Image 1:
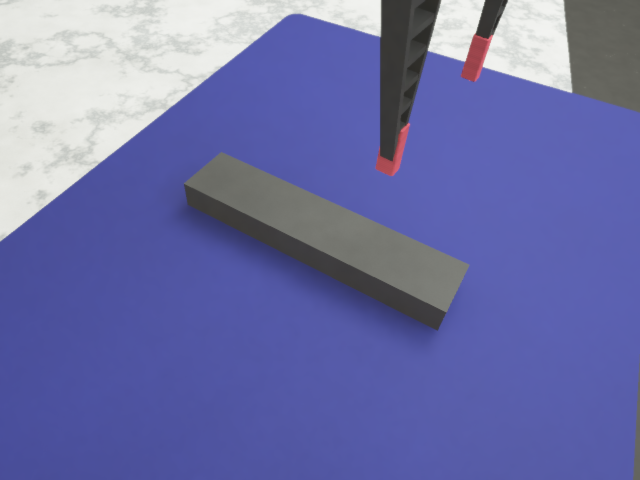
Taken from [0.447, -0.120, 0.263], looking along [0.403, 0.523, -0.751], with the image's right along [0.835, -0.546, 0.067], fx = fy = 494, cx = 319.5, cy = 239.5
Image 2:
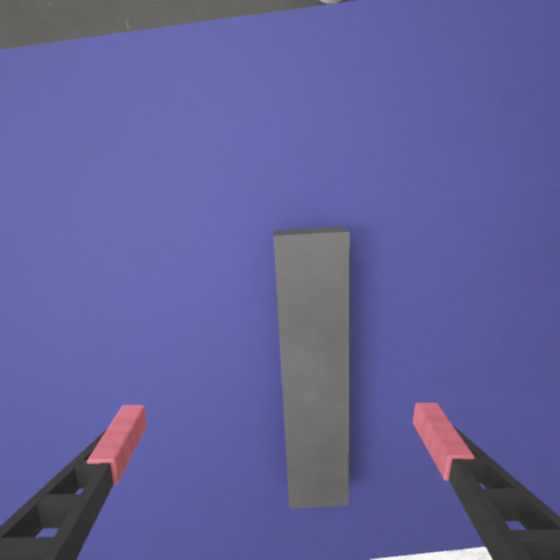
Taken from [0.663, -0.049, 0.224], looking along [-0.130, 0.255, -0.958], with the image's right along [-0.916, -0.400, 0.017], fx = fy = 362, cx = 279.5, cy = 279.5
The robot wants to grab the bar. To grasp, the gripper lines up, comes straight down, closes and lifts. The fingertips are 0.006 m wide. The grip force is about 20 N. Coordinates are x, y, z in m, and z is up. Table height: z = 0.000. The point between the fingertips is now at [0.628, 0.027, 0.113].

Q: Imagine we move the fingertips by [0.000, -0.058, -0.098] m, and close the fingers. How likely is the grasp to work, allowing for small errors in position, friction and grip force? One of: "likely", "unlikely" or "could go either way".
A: could go either way
